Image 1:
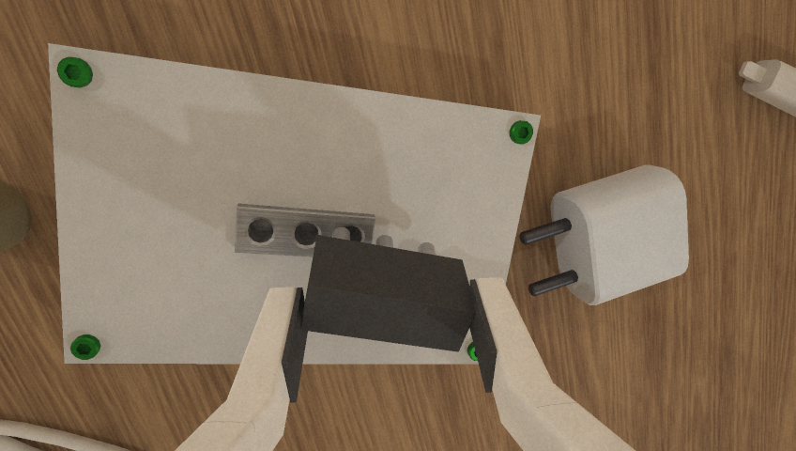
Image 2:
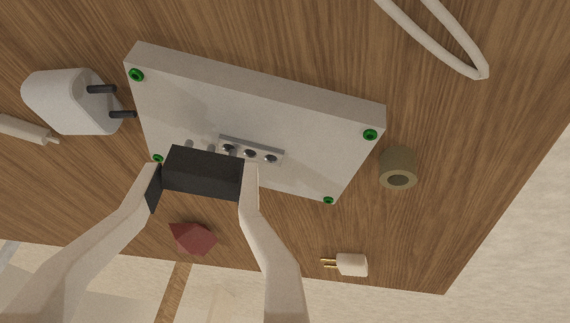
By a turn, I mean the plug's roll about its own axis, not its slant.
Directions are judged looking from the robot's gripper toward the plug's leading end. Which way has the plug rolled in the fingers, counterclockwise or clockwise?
Clockwise
